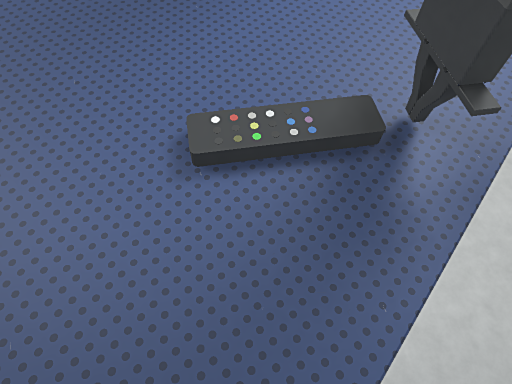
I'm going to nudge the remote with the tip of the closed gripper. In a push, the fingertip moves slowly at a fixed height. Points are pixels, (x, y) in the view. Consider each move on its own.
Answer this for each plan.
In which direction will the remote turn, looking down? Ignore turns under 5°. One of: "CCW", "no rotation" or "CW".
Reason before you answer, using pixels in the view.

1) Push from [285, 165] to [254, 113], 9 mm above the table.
Center of mass: [285, 129]
Looking along the push, its line passes 17 mm left of the center of mass.
Pushing on the left turns it clockwise.
Answer: CW

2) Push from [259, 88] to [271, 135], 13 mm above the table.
Center of mass: [285, 129]
Looking along the push, its line passes 14 mm right of the center of mass.
Pushing on the right turns it counterclockwise.
Answer: CCW

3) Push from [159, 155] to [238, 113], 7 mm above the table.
Center of mass: [285, 129]
Looking along the push, its line passes 41 mm left of the center of mass.
Pushing on the left turns it clockwise.
Answer: CW

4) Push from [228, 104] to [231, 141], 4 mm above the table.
Center of mass: [285, 129]
Looking along the push, its line passes 48 mm right of the center of mass.
Pushing on the right turns it counterclockwise.
Answer: CCW

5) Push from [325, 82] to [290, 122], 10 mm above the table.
Center of mass: [285, 129]
The line of the push goes through the center of mass.
The fingertip meets that side 45° from head-on, so it slides along it, and the force ends up left of the center of mass.
That turns it clockwise.
Answer: CW

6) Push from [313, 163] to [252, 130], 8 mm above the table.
Center of mass: [285, 129]
Looking along the push, its line passes 17 mm left of the center of mass.
Pushing on the left turns it clockwise.
Answer: CW
